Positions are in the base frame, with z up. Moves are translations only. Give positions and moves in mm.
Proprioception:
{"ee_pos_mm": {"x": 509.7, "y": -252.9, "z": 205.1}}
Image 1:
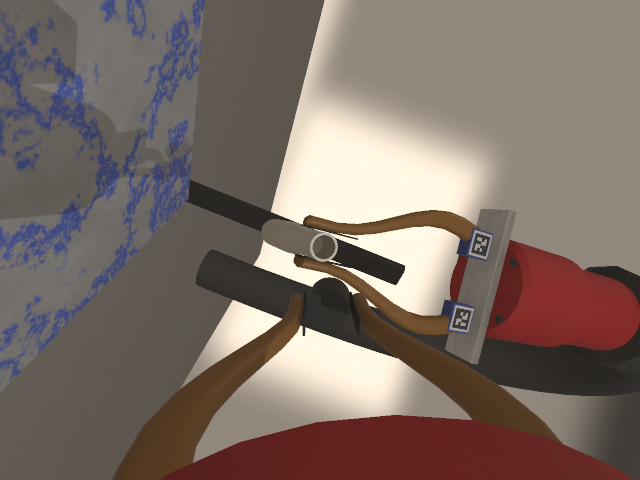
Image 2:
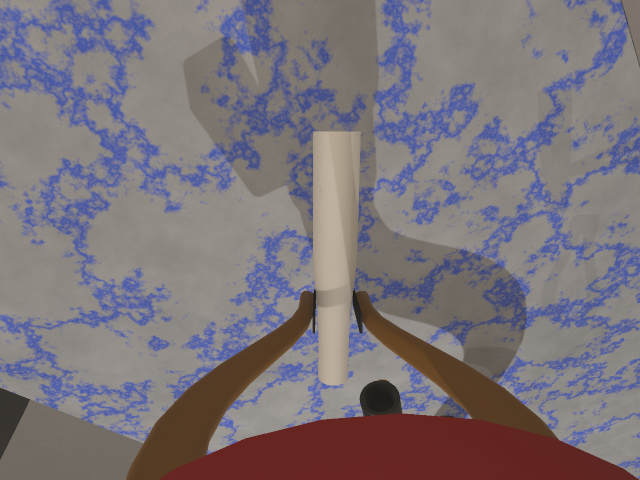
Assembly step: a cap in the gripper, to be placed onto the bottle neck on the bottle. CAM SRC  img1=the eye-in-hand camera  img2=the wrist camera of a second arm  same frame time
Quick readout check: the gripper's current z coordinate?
205.1 mm
